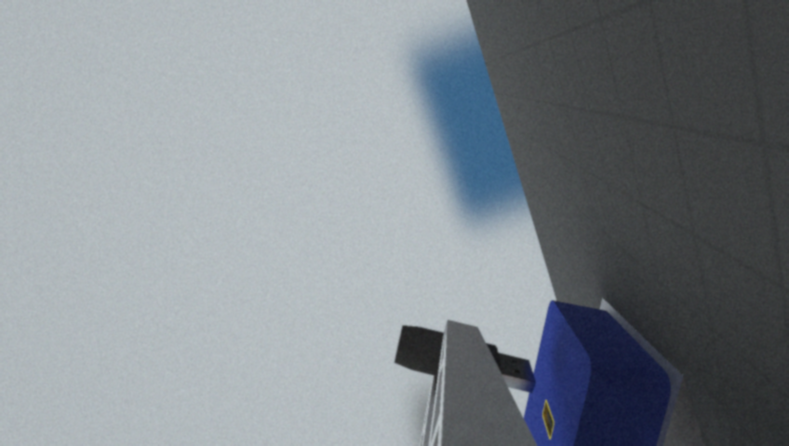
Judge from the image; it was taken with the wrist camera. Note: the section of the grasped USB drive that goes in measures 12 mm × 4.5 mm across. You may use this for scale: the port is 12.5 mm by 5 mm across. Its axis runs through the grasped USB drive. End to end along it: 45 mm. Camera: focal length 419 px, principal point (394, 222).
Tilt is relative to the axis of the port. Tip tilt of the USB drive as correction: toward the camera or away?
As correction, the tip should be tilted 6° toward the camera.

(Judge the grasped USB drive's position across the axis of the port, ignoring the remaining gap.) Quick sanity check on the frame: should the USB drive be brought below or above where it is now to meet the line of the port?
Below
